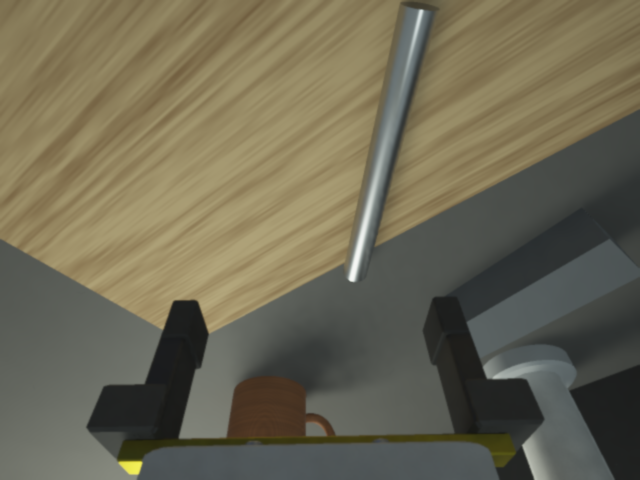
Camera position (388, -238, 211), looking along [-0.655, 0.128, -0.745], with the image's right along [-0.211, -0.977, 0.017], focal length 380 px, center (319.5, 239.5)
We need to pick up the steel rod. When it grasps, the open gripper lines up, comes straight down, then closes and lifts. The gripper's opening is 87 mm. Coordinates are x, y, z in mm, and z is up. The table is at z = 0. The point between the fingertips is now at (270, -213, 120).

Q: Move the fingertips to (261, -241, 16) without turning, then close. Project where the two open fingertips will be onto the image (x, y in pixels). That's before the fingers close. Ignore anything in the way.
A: (291, 177) and (435, 175)

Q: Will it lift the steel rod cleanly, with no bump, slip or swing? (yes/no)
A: no
